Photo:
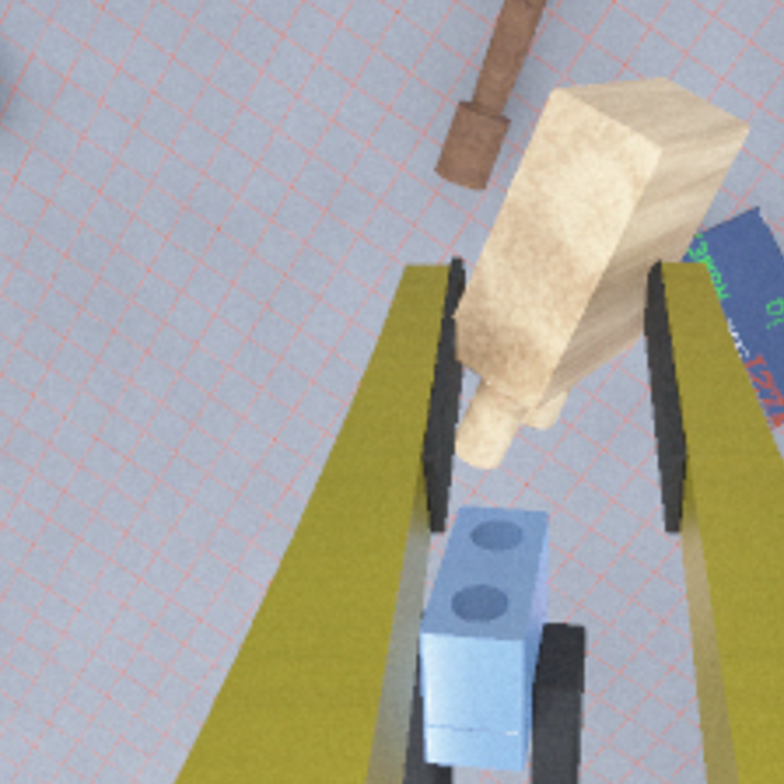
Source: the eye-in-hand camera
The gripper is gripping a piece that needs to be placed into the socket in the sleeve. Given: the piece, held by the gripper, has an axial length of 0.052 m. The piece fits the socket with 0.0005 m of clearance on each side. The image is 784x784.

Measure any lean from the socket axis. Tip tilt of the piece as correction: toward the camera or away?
As correction, the tip should be tilted 4° toward the camera.
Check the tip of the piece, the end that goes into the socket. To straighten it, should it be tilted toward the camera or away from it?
Toward the camera
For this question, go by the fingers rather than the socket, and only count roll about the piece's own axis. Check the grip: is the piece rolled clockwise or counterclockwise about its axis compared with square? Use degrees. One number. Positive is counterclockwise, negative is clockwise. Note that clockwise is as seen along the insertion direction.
-28
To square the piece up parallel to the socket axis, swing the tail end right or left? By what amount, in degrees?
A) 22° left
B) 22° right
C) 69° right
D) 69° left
A
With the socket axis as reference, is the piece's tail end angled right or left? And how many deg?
22° right
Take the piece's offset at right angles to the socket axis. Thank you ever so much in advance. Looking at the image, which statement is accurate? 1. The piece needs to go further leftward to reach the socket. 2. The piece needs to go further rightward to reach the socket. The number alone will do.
1
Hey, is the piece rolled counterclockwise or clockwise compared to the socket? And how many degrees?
22° clockwise
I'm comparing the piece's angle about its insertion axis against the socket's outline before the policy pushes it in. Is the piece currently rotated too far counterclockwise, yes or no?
No.
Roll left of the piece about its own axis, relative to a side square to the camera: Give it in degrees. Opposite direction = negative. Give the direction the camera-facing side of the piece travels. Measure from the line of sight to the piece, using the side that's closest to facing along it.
+17
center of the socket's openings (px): x=489, y=567
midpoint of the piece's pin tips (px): x=504, y=434
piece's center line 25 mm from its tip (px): x=575, y=287
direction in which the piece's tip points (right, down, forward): [-0.40, 0.83, 0.40]
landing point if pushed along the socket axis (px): x=504, y=565
